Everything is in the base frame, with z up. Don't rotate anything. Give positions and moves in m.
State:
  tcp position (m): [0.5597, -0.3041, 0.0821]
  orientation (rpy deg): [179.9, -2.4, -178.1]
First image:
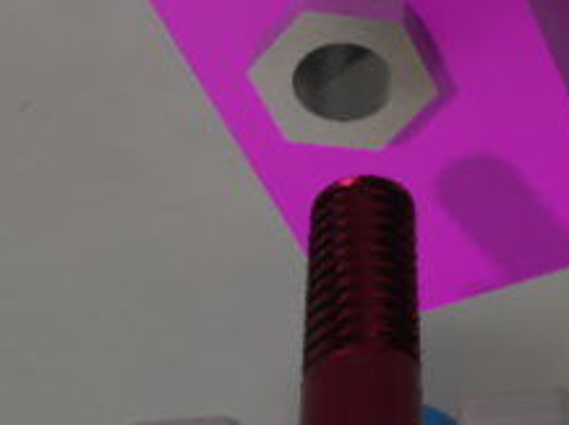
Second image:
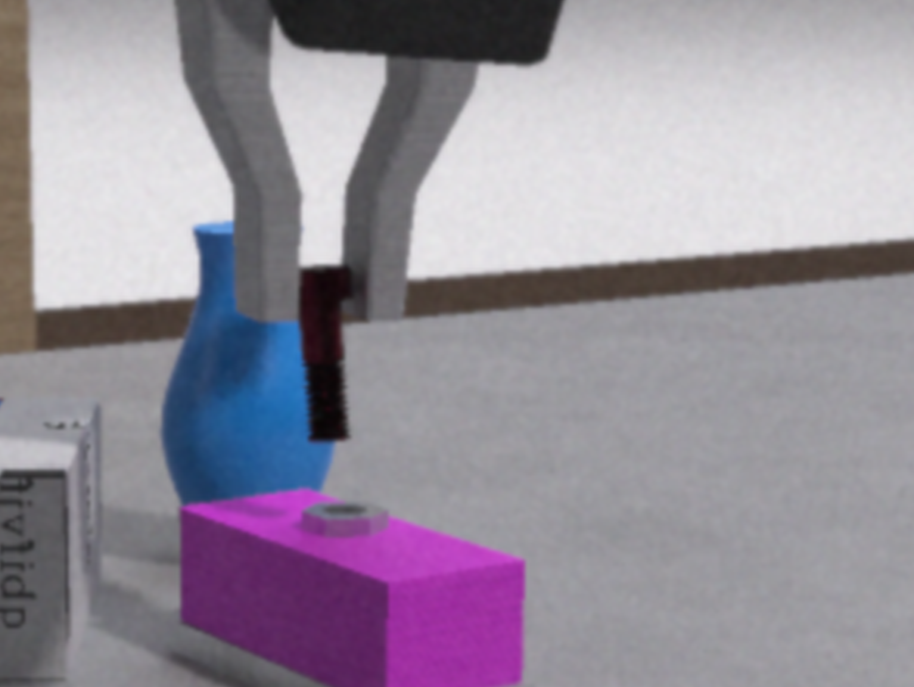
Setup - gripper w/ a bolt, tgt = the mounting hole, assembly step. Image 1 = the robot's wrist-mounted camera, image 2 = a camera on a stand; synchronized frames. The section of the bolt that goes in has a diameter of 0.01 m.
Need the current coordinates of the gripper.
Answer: [0.5597, -0.3041, 0.0821]
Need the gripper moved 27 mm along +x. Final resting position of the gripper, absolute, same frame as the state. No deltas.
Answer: [0.5867, -0.3041, 0.0821]
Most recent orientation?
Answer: [179.9, -2.4, -178.1]
